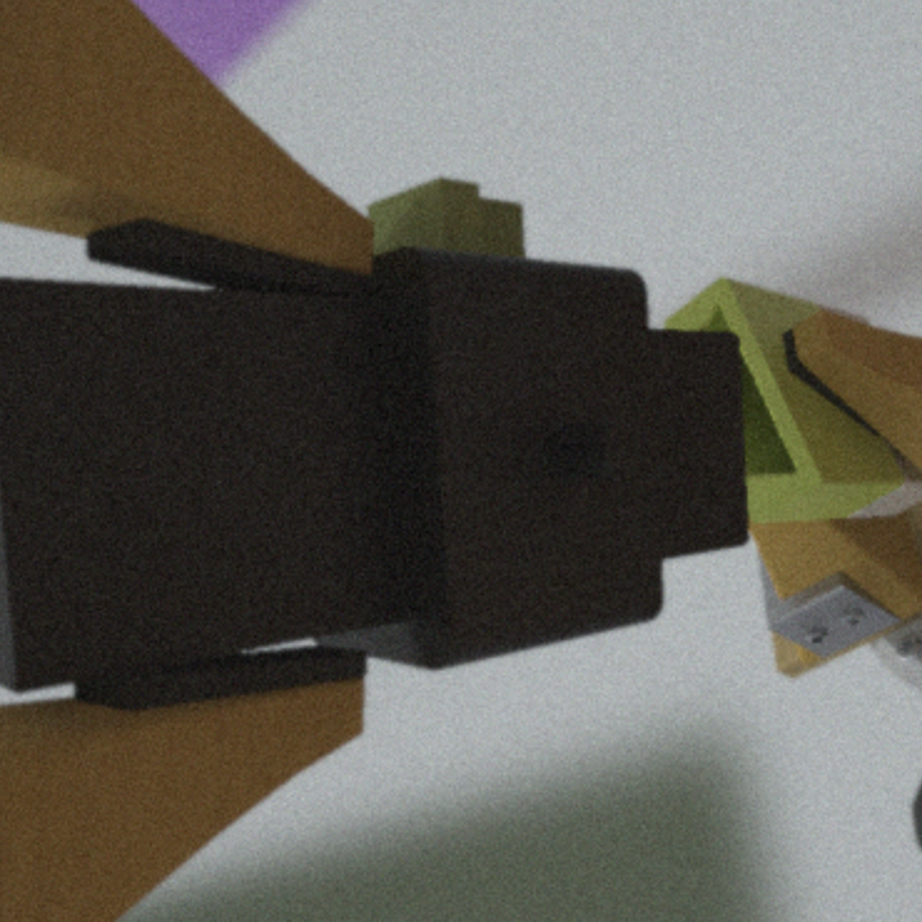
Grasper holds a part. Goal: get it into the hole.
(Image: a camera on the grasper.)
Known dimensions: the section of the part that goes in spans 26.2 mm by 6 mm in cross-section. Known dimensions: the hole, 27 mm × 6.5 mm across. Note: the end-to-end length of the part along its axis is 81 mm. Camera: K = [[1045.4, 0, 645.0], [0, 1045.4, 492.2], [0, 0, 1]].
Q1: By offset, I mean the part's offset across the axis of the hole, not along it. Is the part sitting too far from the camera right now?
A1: No
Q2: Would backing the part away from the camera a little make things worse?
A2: No
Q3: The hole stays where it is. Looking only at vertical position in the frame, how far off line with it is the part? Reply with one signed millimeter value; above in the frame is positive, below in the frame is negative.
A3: -5.6 mm
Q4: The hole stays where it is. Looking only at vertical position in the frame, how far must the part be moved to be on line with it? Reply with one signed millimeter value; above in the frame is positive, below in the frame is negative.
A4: +5.6 mm
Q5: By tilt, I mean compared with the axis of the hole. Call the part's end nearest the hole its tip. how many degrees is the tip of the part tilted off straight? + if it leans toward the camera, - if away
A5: +7°
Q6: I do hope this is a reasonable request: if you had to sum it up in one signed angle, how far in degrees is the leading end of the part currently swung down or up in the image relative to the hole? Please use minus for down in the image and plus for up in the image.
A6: +5°
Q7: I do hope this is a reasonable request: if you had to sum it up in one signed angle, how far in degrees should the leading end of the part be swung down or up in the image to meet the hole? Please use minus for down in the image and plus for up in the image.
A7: -5°
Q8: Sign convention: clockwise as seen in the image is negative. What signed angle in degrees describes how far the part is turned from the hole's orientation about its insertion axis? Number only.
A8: -27
